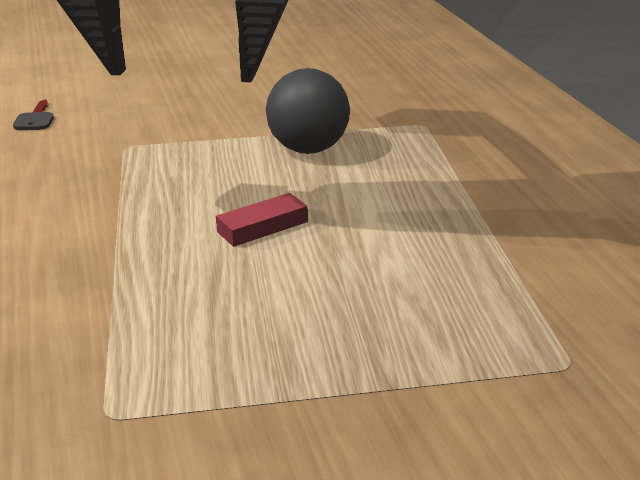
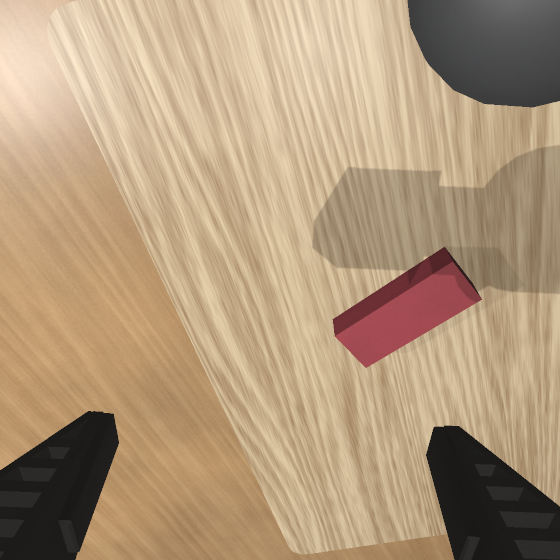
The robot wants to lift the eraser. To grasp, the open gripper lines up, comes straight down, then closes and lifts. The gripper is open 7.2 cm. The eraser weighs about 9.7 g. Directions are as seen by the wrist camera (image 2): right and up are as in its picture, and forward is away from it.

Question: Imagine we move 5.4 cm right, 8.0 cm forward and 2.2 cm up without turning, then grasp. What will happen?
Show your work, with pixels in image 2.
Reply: Open fingertips: (323, 311) and (509, 319)
Their height above the table: 0.6 cm
Way in: clear.
The fingers overlap it by 0.5 cm from their tips.
Width at the pads: 3.4 cm
Once gripped, the pads press on it about 5° from head-on.
Weight: about 9.7 g
Center of mass: (403, 309), 0.3 cm horizontally from the middle of where it's gripped
The pads can hold that.
Answer: It's held firmly, and lifts cleanly.
